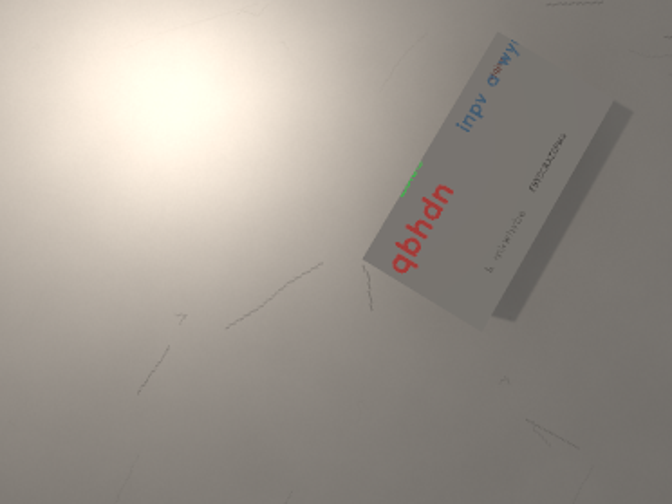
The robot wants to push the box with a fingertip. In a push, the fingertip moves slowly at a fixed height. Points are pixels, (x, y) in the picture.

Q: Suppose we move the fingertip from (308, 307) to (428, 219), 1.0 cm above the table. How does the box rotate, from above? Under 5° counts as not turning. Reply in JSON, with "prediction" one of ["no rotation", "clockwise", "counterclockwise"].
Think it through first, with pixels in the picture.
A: In the picture, it goes mostly right.
The center of mass is at (488, 177).
The push's line passes through the center of mass.
Pushing right, through the center of mass, slides it with almost no turn.
Answer: {"prediction": "no rotation"}
